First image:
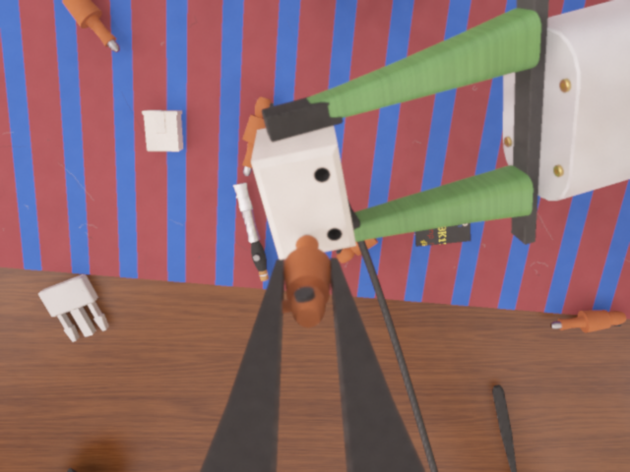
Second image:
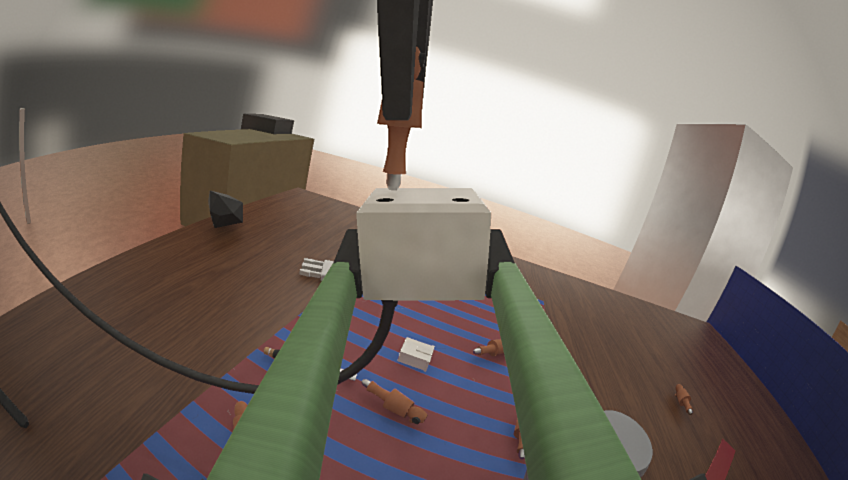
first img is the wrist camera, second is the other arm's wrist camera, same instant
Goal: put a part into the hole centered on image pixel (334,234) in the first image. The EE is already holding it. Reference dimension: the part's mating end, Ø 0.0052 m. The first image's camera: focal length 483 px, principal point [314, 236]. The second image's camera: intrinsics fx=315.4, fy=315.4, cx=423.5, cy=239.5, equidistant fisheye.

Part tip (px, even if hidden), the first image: [307, 237]
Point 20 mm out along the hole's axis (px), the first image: [338, 266]
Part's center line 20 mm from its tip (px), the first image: [307, 264]
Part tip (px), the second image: [392, 189]
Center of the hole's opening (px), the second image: [385, 200]
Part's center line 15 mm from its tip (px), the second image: [397, 146]
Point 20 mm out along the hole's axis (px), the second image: [383, 137]
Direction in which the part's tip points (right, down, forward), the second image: [-0.12, 0.93, 0.36]
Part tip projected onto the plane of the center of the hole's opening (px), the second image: [392, 193]
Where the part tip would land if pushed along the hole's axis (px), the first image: [307, 235]
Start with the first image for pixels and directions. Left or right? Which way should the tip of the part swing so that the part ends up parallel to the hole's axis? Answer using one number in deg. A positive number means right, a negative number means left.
0
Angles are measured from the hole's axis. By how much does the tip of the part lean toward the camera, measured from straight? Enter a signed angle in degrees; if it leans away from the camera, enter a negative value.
-7°
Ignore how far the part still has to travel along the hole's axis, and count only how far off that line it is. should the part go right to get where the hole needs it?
yes
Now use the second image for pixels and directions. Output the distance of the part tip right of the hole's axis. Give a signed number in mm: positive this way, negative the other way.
3
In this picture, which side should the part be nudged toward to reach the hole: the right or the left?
It should be nudged toward the left.
